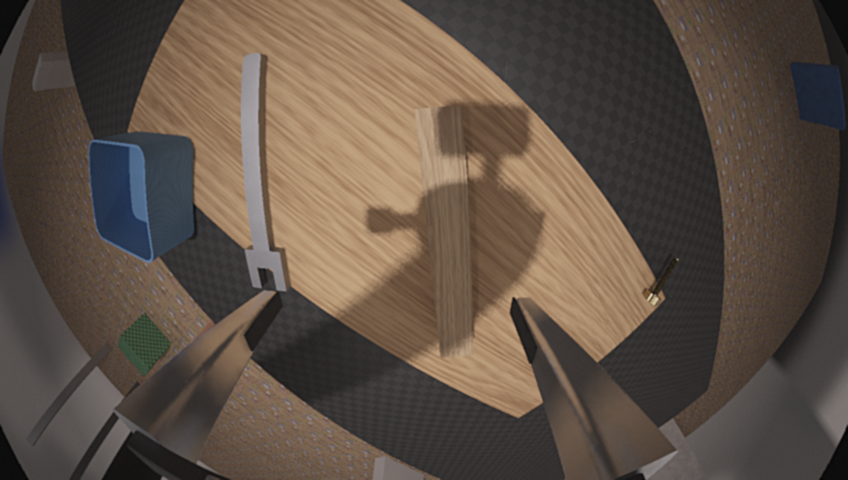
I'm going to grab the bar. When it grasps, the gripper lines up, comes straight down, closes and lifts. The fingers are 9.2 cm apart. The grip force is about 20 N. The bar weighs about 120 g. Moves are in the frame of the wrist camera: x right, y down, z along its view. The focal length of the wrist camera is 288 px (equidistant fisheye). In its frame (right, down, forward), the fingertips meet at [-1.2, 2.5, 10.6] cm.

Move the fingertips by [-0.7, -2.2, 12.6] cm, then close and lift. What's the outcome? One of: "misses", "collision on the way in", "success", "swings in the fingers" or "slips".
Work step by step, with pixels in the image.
Open fingertips: [345, 242] and [456, 244]
Their height above the table: 1.3 cm
Way in: a finger hits the bar at [460, 247].
Answer: collision on the way in

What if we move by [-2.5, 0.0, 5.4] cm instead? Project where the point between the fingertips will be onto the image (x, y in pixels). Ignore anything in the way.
[359, 283]

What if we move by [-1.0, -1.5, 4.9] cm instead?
[383, 257]
